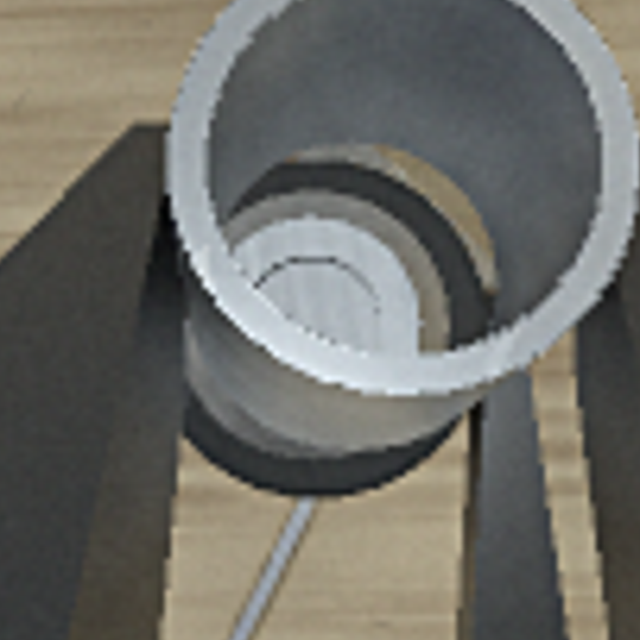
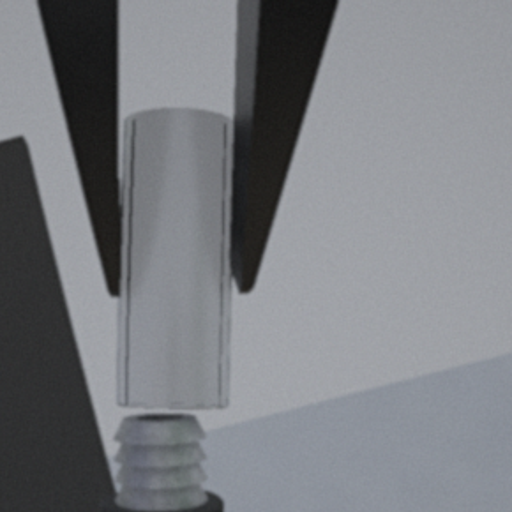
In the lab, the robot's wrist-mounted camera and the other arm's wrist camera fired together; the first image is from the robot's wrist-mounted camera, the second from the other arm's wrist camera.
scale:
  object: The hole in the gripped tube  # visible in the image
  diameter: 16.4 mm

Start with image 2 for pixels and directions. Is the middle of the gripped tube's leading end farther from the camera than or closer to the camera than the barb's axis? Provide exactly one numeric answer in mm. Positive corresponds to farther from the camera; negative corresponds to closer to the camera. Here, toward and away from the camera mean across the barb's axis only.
3
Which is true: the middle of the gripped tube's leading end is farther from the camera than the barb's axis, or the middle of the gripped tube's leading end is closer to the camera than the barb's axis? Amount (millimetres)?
farther, 3 mm
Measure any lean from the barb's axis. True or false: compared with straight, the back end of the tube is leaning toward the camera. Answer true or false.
false
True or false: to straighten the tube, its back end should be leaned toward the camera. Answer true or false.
true
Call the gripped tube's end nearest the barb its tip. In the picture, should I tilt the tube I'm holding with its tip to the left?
No
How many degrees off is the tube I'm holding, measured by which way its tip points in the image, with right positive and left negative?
-2°
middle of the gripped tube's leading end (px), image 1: (354, 282)
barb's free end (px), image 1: (311, 324)
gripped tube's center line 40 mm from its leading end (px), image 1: (392, 191)
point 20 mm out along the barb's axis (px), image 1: (305, 316)
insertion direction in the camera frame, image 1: [-0.05, 0.17, 0.98]
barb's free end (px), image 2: (159, 417)
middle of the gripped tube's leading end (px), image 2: (172, 406)
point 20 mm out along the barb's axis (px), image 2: (156, 299)
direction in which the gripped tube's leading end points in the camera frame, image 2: [-0.02, 1.00, 0.10]
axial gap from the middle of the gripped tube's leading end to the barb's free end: 2 mm
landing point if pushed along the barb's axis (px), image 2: (172, 415)
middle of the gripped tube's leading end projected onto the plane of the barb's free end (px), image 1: (354, 283)
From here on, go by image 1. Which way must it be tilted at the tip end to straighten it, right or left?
right
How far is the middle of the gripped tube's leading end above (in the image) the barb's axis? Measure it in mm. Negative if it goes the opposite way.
2
